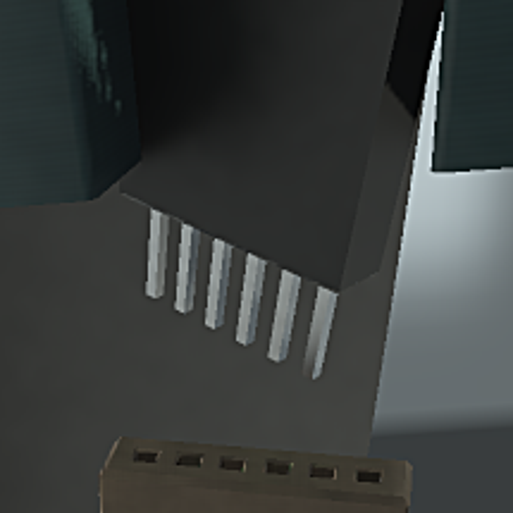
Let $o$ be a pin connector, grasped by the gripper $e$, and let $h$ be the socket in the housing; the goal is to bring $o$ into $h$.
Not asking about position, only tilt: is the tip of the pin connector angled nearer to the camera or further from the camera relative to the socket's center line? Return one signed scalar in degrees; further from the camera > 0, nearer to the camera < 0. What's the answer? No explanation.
6

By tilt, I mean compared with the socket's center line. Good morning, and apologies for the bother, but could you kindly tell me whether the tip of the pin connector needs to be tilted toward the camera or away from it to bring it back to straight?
Toward

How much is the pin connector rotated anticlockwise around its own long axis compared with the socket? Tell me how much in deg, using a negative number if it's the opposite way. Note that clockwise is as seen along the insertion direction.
-32

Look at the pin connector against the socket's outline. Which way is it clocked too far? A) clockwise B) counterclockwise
A

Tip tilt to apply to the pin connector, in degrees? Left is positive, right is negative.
-5°

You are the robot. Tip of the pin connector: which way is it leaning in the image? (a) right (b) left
b

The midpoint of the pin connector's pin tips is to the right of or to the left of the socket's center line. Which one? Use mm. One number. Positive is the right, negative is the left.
-1.9

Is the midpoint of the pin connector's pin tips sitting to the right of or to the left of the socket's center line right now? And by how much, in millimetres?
left, 1.9 mm

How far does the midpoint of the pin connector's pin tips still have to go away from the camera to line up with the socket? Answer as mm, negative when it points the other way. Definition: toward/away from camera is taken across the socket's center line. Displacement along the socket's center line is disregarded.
-9.5

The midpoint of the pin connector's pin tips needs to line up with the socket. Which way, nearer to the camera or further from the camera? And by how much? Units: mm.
nearer, 9.5 mm
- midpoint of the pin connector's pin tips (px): (229, 332)
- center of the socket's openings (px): (254, 465)
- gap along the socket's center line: 3.6 mm
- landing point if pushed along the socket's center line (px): (226, 389)
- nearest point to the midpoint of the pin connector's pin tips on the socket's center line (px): (258, 404)
